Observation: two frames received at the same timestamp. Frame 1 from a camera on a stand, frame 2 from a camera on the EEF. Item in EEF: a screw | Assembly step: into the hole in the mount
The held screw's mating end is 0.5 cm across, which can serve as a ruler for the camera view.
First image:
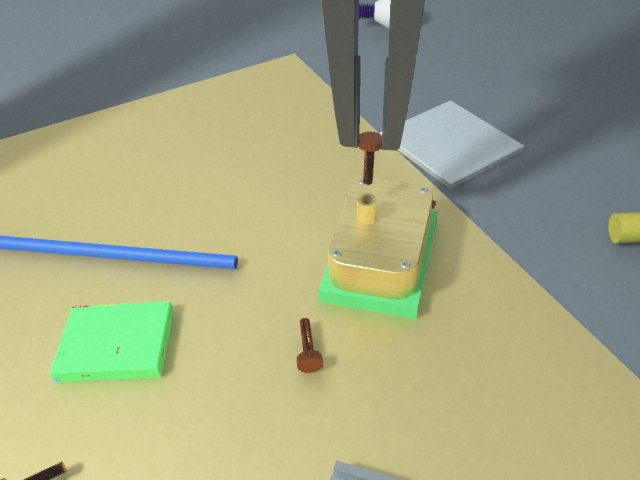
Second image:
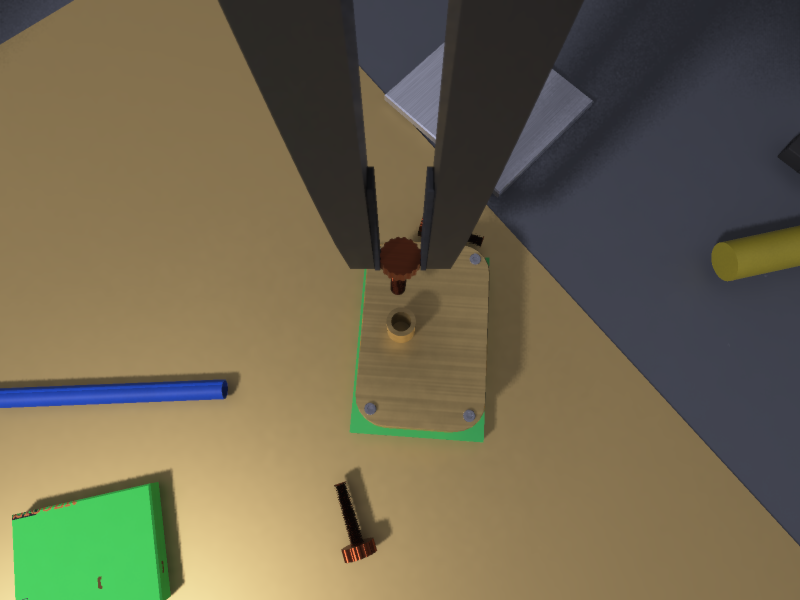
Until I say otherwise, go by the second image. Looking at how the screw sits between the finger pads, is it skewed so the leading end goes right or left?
left
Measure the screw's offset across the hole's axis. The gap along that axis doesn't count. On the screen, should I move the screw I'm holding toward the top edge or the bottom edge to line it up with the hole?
bottom
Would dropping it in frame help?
Yes
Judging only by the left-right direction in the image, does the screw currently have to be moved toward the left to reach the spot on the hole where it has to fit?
No
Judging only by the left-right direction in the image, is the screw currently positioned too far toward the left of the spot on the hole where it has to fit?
Yes
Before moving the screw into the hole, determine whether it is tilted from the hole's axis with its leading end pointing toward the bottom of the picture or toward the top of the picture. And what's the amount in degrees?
down, 5 degrees
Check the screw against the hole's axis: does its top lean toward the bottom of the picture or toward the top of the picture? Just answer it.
up
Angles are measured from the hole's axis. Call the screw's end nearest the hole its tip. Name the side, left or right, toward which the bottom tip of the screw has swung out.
left
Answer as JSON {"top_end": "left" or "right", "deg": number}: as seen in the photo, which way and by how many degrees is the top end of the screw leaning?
{"top_end": "right", "deg": 2}
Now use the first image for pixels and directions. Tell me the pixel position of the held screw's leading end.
[367, 182]
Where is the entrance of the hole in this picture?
[366, 199]
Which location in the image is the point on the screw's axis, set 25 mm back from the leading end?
[370, 138]
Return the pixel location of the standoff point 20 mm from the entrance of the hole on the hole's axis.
[366, 167]
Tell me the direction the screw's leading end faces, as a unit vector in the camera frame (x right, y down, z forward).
[0.00, 0.77, 0.64]
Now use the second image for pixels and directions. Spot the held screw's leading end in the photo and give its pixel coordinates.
[397, 288]
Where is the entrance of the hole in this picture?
[401, 321]
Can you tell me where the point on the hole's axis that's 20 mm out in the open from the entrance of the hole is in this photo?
[401, 307]
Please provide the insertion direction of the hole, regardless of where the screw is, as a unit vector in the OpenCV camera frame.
[0.00, 0.25, 0.97]
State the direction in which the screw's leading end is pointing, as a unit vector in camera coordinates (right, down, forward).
[-0.03, 0.34, 0.94]
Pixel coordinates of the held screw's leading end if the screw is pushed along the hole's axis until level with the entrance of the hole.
[397, 290]
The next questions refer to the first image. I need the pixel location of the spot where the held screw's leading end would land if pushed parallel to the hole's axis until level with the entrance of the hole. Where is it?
[367, 185]
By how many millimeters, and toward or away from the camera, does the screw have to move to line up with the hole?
10.6 mm toward the camera.
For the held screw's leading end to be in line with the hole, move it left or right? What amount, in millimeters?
left, 0.4 mm
